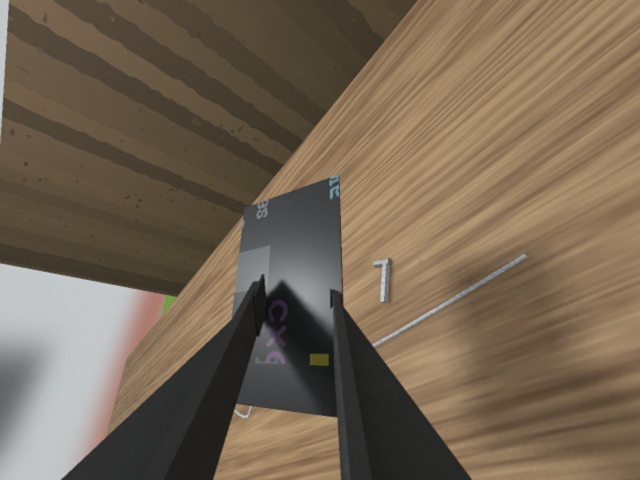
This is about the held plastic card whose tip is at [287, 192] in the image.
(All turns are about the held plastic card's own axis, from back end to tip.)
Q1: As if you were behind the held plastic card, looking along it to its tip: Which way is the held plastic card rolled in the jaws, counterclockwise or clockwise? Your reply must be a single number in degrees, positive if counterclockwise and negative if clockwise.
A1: +32

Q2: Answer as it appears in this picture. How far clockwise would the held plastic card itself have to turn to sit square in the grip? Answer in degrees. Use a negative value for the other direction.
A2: +32
